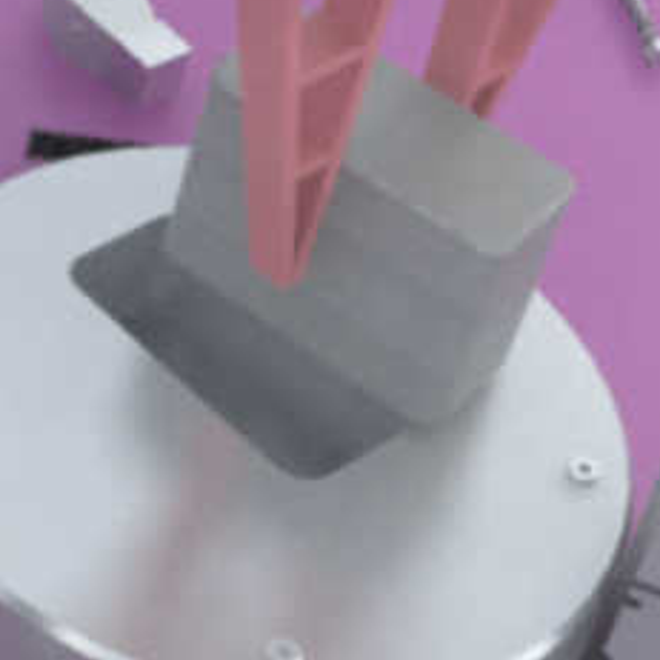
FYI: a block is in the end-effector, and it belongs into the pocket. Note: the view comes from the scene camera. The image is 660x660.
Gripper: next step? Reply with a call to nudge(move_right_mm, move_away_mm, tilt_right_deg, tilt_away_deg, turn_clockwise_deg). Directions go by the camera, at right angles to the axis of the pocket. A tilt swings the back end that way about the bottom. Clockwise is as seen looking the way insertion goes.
nudge(-11.1, -11.6, -1, 1, 10)
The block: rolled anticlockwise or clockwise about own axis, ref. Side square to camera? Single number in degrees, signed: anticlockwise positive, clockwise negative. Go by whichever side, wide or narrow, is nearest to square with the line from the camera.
-21.2
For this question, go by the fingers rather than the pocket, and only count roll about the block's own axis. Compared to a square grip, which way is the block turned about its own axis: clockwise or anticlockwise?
Anticlockwise
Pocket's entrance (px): (238,341)
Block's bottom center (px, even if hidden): (332,302)
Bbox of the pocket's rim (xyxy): [54, 205, 428, 490]
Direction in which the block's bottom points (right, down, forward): [-0.14, 0.73, 0.67]
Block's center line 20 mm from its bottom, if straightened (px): (363,201)
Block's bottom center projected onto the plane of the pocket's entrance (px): (329,311)
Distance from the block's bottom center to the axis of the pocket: 16.1 mm
